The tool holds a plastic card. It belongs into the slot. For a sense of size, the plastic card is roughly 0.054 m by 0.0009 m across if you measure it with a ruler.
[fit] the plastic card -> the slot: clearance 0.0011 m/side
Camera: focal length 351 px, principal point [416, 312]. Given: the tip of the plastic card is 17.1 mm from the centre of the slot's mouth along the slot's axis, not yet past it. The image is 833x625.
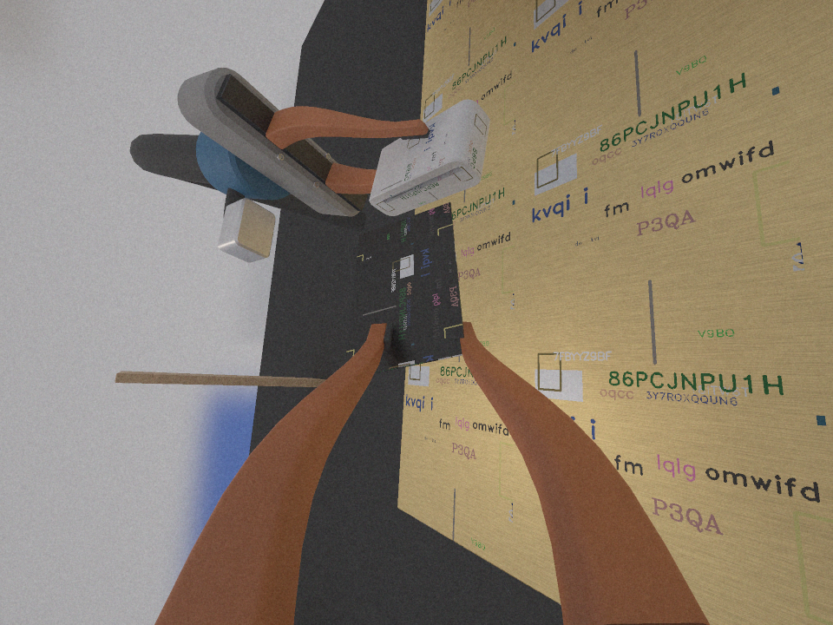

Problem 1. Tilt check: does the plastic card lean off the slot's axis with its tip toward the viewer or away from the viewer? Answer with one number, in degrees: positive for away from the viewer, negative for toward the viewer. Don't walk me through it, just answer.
19

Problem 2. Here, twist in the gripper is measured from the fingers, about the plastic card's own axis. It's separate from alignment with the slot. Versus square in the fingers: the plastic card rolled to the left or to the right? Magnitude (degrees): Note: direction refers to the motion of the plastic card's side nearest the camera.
23° left

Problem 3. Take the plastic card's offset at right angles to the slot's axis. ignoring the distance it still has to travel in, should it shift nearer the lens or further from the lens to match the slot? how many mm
nearer the lens, 6.7 mm

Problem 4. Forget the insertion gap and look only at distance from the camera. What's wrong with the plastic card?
Too far from the camera.

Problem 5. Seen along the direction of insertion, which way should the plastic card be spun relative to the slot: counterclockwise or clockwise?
It should be spun counterclockwise.

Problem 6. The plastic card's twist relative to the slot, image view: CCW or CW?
CW

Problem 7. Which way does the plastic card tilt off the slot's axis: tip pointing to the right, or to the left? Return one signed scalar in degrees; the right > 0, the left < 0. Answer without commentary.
-8

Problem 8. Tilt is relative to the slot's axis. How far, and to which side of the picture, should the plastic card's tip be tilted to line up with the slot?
8° to the right

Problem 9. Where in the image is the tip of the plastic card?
[403, 219]

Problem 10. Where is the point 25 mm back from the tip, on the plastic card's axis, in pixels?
[402, 254]

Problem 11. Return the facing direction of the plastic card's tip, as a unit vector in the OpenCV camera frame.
[-0.01, -0.83, 0.55]

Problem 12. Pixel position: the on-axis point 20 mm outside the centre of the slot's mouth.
[411, 220]

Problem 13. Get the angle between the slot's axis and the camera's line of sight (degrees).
55

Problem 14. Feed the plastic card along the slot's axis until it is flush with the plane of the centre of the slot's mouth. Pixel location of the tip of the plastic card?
[409, 192]
